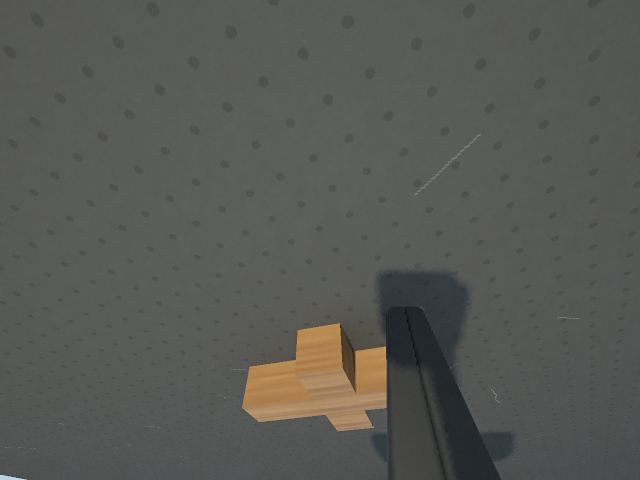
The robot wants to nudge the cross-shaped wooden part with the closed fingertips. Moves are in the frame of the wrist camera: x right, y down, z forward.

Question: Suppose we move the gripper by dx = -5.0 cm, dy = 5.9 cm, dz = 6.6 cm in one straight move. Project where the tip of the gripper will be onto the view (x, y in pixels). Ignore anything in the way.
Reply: (292, 379)

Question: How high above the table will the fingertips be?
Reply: -0.3 cm

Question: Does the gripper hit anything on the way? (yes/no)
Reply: yes

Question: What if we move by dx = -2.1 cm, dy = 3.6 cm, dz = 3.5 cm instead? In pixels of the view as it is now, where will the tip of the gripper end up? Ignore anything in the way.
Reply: (343, 363)
